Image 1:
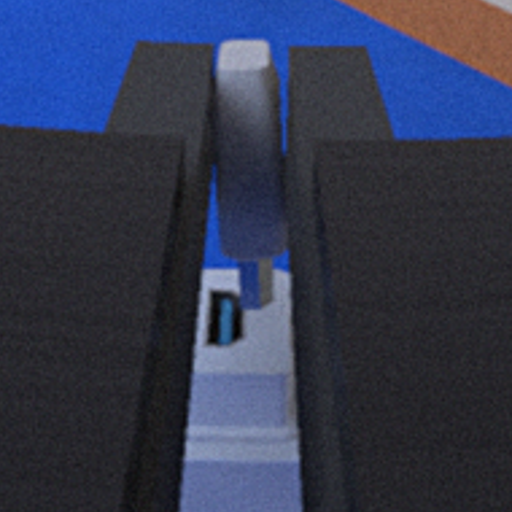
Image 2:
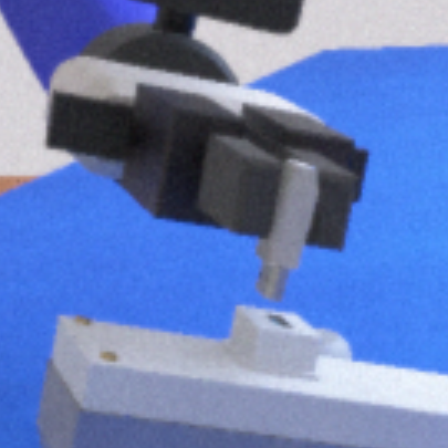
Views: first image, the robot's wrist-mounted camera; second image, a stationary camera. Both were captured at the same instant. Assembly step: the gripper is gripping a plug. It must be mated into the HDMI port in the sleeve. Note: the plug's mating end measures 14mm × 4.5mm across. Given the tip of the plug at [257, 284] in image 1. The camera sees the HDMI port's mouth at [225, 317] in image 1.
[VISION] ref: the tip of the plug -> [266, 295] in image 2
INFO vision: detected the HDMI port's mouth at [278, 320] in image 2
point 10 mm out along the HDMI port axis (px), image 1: [225, 261]
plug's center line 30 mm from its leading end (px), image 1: [246, 94]
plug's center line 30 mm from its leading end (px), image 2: [296, 185]
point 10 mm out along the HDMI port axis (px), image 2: [286, 284]
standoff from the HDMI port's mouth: 6.2 mm
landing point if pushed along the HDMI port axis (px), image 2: [262, 318]
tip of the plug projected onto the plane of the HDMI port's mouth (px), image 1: [257, 318]
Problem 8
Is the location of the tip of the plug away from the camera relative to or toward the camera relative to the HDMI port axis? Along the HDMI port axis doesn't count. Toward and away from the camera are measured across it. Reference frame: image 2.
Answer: toward
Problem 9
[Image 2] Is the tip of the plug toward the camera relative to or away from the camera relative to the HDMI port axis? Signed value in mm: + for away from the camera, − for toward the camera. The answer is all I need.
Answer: -1.1
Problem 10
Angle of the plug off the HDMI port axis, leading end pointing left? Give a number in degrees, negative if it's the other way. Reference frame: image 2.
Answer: 3.3
